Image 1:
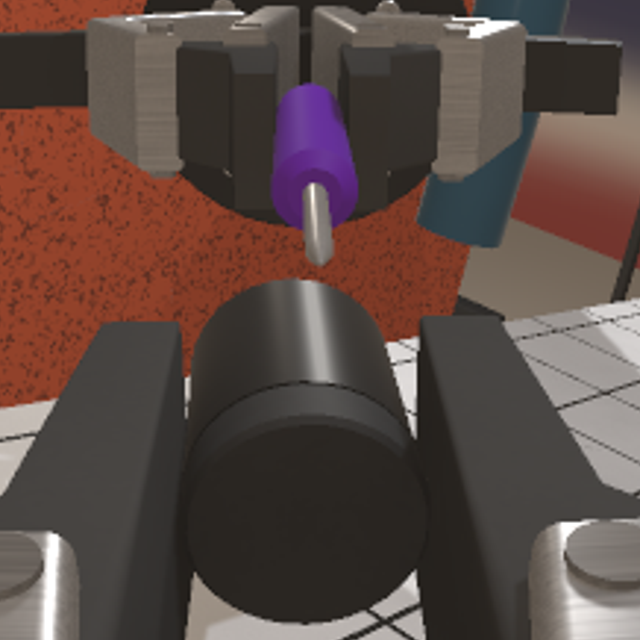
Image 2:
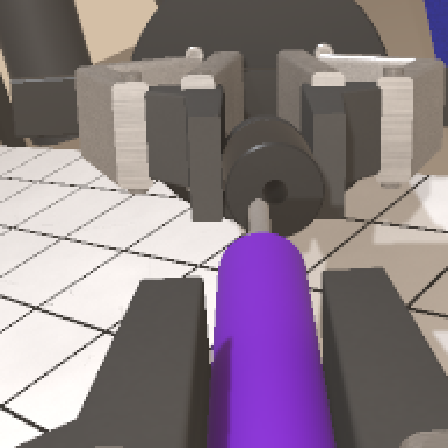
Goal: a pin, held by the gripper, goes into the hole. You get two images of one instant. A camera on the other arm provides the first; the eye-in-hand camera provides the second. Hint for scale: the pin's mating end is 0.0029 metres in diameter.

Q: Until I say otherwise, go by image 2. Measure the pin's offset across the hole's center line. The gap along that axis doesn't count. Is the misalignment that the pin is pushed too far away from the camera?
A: No

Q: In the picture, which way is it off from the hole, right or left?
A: left

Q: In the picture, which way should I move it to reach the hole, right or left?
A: right

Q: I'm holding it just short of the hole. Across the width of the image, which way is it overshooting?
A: To the left.

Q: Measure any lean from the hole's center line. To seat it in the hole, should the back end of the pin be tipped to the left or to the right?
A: right

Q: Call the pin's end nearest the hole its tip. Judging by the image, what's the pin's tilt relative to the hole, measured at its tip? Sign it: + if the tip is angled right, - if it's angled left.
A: 3.2°

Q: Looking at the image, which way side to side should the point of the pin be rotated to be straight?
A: Left
